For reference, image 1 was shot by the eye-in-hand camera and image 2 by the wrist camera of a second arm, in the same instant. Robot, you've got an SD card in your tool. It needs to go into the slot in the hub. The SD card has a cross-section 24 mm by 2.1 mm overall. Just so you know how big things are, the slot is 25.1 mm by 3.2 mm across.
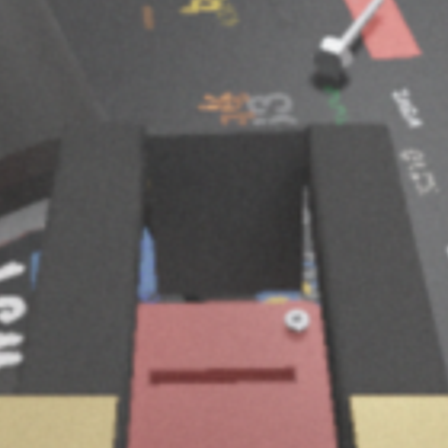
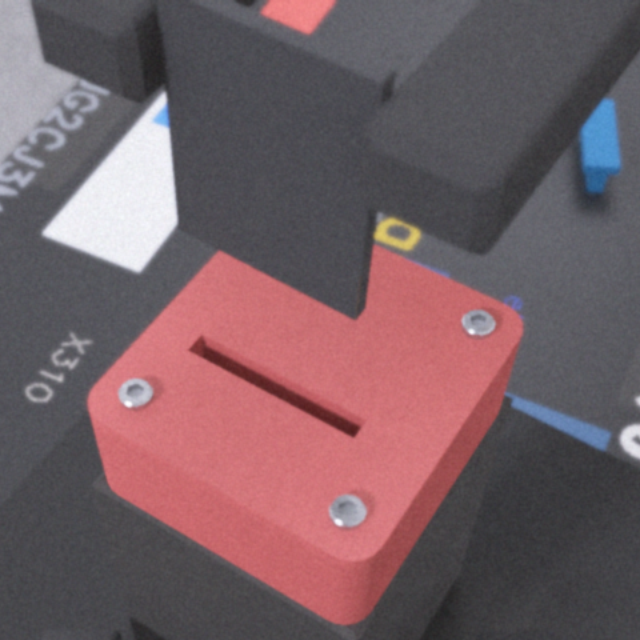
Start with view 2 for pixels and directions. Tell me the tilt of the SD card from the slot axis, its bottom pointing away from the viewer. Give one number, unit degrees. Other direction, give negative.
1
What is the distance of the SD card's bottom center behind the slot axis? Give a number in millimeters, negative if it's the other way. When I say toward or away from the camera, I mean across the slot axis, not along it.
1.6
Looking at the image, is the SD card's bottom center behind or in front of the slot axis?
Behind
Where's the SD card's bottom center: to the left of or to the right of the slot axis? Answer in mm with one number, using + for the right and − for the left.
-0.6
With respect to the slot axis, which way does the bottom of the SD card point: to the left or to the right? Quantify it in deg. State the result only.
Left, 1 deg
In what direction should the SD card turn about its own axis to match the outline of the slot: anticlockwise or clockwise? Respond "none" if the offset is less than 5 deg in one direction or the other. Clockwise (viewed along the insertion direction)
none
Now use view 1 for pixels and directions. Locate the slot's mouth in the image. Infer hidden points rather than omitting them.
[222, 375]
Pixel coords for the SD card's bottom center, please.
[230, 290]
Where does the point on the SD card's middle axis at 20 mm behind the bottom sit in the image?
[226, 192]
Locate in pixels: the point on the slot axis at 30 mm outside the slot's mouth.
[220, 237]
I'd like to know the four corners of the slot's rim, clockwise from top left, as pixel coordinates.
[149, 369], [295, 366], [296, 381], [148, 385]
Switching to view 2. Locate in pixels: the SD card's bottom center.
[269, 269]
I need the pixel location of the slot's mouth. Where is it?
[275, 384]
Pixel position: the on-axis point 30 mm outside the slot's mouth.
[273, 214]
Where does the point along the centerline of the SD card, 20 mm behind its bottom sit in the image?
[270, 131]
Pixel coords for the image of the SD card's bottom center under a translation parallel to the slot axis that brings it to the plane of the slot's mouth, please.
[270, 374]
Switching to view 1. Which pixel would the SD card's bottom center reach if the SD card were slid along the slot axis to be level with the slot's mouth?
[230, 380]
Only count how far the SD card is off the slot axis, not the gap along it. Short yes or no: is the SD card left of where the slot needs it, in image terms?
No
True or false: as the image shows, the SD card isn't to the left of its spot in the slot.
True
